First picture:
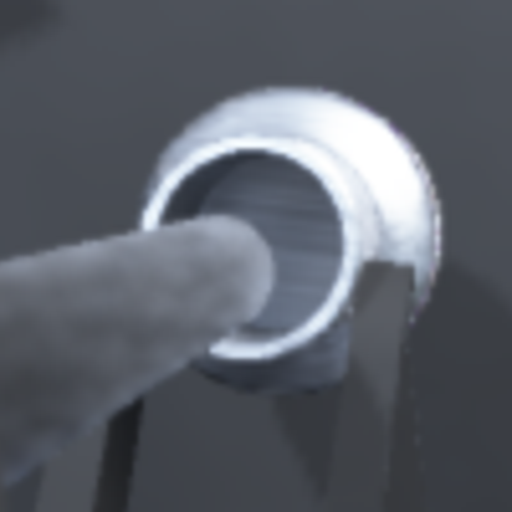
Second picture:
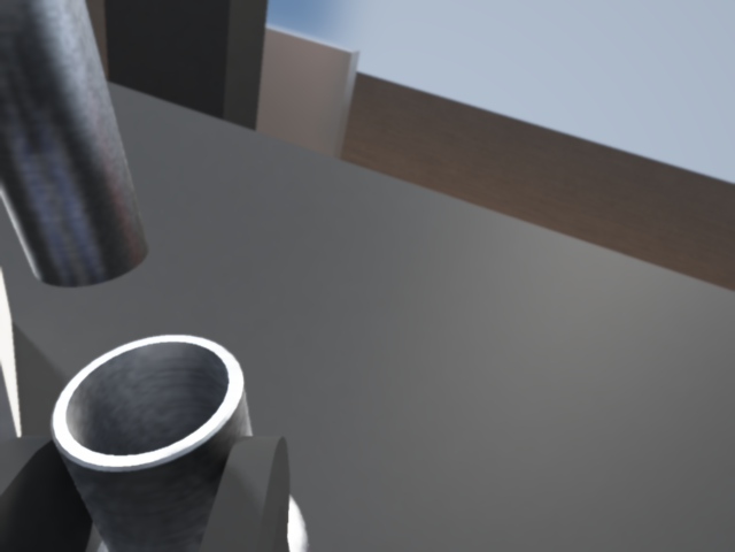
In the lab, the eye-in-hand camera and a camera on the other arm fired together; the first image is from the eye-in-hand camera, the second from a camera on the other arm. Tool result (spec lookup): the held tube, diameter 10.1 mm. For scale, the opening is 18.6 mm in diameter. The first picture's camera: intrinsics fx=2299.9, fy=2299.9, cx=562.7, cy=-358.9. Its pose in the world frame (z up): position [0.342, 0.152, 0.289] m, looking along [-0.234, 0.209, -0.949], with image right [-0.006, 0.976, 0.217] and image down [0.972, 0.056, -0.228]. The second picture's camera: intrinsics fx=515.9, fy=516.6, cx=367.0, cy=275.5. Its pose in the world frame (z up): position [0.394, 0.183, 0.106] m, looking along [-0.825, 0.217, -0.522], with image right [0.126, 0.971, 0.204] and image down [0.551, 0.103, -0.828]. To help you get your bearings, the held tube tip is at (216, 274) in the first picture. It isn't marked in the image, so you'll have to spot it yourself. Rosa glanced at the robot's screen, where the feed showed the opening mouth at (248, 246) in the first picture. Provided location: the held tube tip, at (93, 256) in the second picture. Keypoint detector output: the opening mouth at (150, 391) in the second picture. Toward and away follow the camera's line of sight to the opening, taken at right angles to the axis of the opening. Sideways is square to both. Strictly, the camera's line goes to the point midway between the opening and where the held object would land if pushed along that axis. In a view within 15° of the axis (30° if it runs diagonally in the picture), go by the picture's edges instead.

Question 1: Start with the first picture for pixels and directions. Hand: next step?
It's lined up and straight, so slide it straight in.
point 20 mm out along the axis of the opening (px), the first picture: (224, 251)
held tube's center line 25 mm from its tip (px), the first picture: (177, 291)
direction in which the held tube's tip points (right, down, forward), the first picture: [-0.03, 0.22, 0.98]
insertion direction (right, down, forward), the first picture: [-0.02, 0.23, 0.97]
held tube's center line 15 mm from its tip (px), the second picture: (39, 96)
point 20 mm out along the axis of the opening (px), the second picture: (106, 248)
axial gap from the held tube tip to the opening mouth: 20.3 mm
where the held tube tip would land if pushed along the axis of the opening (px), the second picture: (141, 404)
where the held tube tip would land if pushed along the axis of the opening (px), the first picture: (241, 267)
